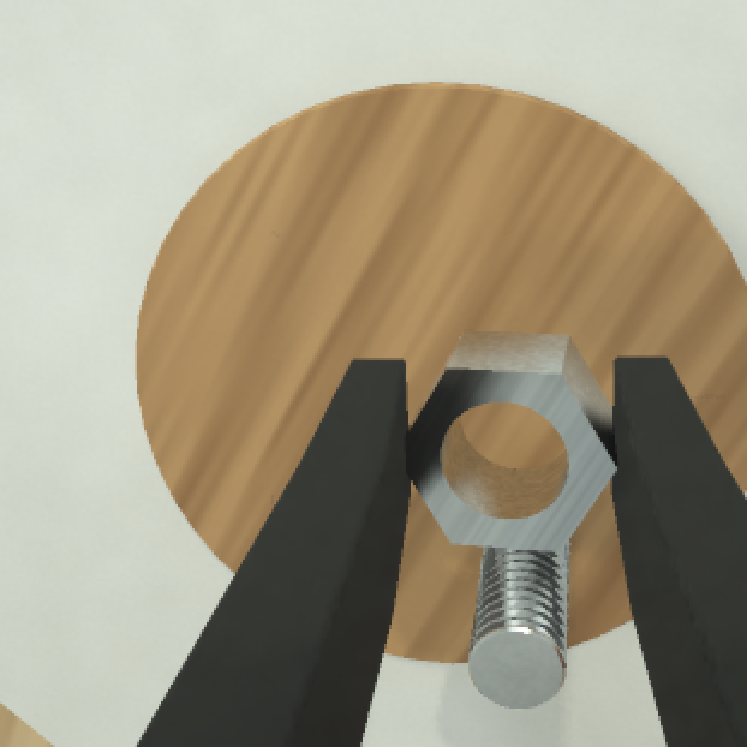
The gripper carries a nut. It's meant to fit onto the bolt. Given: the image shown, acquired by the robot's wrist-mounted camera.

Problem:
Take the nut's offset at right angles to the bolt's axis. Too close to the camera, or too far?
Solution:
Too close.

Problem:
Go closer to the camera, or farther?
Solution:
Farther.

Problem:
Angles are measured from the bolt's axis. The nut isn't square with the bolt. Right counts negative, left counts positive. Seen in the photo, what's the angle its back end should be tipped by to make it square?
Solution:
-4°

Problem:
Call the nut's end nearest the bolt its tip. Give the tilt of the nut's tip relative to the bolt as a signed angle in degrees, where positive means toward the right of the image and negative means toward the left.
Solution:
+4°

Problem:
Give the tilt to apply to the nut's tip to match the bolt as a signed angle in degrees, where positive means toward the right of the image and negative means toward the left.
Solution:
-4°
